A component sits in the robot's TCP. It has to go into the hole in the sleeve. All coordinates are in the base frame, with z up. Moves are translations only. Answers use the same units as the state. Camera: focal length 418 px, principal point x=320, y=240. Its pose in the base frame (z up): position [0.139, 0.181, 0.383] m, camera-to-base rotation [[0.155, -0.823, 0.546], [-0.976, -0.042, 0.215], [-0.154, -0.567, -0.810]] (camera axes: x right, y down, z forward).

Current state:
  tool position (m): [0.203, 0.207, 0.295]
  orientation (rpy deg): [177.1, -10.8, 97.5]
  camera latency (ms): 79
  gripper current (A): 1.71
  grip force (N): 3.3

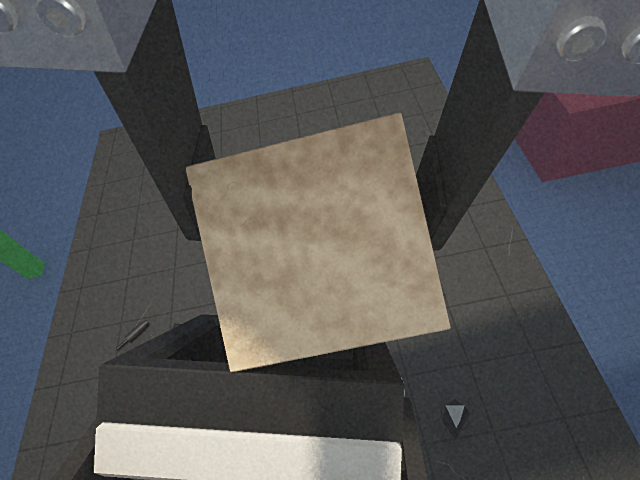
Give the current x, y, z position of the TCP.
[0.203, 0.207, 0.295]
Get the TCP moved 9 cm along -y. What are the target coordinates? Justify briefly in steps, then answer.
Now at [0.203, 0.207, 0.295]
Move by [0.000, -0.090, 0.000]
x: 0.203 + 0.000 = 0.203
y: 0.207 - 0.090 = 0.117
z: 0.295 + 0.000 = 0.295
Answer: [0.203, 0.117, 0.295]
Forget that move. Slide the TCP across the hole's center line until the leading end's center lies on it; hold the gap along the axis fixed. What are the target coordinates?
[0.207, 0.228, 0.289]
